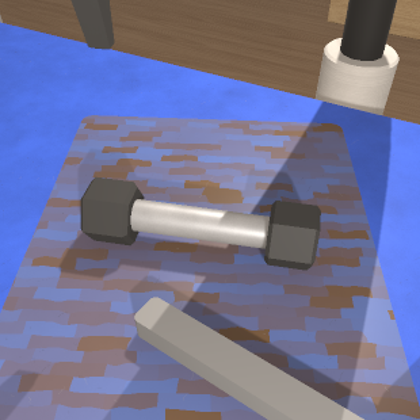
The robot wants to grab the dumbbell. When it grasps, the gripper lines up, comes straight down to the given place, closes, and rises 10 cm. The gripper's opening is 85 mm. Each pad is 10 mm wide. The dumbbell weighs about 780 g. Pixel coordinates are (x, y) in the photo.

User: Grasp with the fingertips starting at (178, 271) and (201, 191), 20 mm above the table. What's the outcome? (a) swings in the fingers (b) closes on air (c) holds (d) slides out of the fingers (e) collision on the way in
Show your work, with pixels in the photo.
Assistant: Way in: clear.
The fingers overlap it by 13 mm from their tips.
Width at the pads: 23 mm
Once gripped, the pads press on it head-on.
Weight: about 780 g
Center of mass: (201, 223), 7 mm horizontally from the middle of where it's gripped
The pads can hold that.
Answer: c
